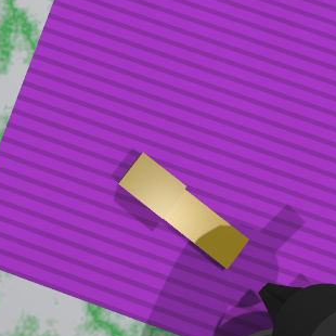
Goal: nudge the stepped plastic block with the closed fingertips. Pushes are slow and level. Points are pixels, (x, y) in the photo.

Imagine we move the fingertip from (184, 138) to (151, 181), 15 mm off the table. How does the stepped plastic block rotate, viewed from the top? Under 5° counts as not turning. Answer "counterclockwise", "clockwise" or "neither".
counterclockwise

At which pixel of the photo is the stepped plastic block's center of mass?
(166, 197)

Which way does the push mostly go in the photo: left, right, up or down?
down
